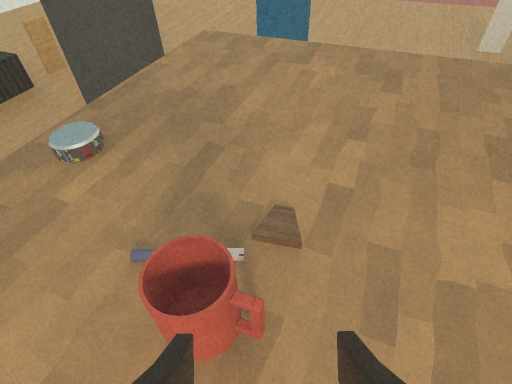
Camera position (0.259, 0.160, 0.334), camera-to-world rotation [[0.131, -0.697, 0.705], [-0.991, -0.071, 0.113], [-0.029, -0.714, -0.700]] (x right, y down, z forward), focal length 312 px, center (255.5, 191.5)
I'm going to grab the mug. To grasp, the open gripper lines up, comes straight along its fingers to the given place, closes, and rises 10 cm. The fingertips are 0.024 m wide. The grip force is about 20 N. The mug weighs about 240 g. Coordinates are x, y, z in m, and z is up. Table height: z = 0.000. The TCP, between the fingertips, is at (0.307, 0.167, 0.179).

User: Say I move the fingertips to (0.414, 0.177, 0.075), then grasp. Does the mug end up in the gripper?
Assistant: No

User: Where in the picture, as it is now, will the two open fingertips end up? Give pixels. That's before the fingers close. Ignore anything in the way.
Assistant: (232, 272) and (302, 271)
